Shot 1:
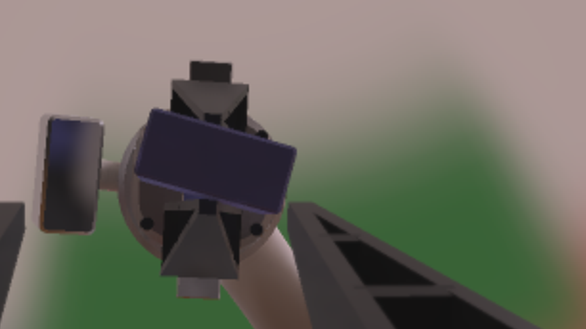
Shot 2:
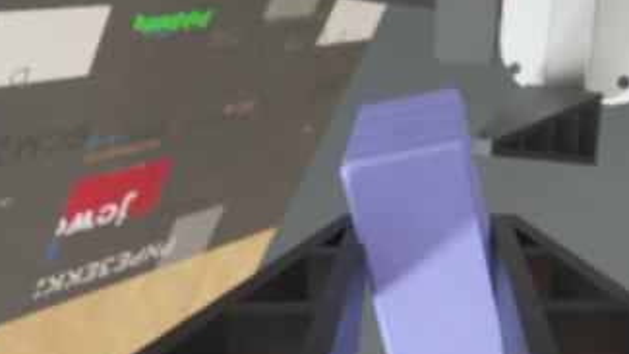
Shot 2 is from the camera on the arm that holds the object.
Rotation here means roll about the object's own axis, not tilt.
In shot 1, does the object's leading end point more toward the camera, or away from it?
toward

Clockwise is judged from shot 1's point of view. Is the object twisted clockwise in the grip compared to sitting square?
yes
